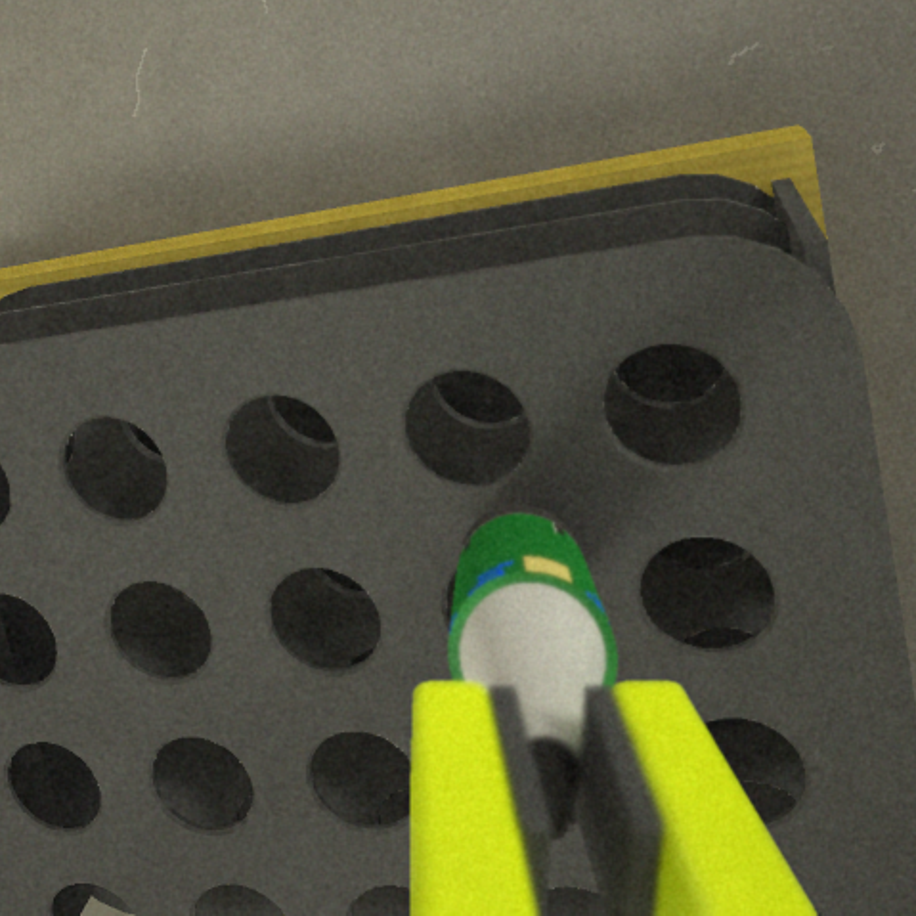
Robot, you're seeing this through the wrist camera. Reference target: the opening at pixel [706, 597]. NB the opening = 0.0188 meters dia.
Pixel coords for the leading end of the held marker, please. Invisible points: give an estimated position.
(520, 565)
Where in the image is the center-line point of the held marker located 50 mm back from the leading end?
(533, 666)
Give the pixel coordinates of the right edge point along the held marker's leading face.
(576, 570)
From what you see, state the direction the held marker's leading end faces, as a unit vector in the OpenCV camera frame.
[0.15, 0.07, 0.99]
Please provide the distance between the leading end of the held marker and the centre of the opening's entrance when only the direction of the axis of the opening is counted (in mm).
5 mm
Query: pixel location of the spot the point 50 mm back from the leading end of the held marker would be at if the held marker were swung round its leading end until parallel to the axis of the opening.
(475, 799)
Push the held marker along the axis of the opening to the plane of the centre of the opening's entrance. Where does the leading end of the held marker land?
(523, 550)
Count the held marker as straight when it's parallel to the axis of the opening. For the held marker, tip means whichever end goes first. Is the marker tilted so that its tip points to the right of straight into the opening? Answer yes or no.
no
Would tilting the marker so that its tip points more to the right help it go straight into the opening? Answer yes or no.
yes
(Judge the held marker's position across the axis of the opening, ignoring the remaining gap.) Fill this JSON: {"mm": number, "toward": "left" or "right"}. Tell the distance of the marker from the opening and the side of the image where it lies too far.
{"mm": 27, "toward": "left"}
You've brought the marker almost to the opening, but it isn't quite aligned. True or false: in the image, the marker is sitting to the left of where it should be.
True
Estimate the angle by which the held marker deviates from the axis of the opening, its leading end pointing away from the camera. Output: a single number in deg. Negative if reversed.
+18
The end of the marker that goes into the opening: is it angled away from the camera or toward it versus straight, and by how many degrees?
Away from the camera, 18°
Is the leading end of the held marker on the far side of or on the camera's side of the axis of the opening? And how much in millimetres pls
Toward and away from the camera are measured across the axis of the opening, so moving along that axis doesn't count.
Camera's side, 4 mm
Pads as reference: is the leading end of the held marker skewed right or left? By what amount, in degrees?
Right, 9°
